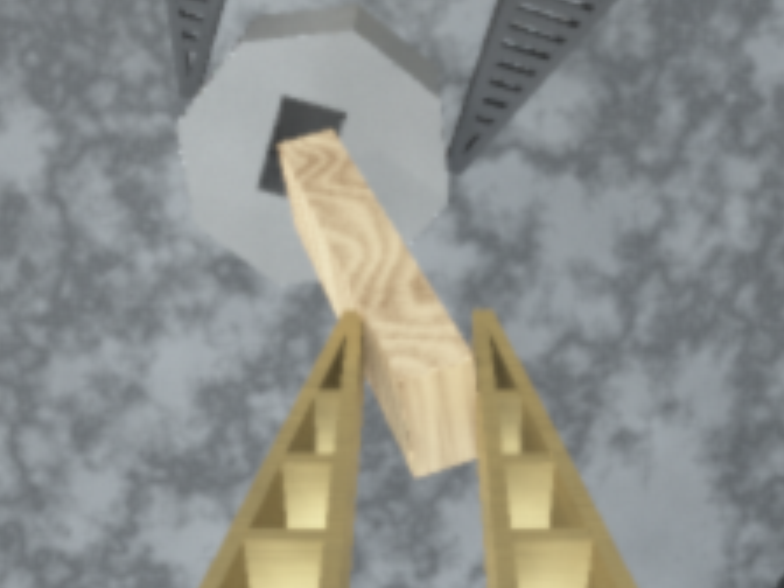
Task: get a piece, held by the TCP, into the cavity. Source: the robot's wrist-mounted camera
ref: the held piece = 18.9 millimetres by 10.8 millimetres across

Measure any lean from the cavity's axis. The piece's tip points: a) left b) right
a
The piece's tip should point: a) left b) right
b
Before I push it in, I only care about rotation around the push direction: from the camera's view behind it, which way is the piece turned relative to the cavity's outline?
Counterclockwise
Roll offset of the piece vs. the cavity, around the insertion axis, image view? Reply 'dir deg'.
ccw 25.6
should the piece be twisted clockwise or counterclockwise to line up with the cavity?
clockwise
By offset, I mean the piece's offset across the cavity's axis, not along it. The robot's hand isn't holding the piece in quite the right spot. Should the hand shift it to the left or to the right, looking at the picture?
It should shift it to the left.
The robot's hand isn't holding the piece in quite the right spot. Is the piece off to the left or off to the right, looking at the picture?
It's off to the right.
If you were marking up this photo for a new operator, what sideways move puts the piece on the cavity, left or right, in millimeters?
Left, 4 mm
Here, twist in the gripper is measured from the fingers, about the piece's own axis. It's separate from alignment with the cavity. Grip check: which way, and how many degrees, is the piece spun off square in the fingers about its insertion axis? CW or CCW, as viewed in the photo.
CCW 7.0°
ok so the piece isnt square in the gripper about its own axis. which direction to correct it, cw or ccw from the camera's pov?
cw
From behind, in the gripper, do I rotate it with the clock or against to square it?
with
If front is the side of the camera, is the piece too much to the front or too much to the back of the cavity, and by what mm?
Too much to the front, 1 mm.
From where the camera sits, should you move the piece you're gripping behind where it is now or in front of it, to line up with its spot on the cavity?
Behind
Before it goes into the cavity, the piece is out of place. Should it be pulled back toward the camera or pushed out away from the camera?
Pushed out
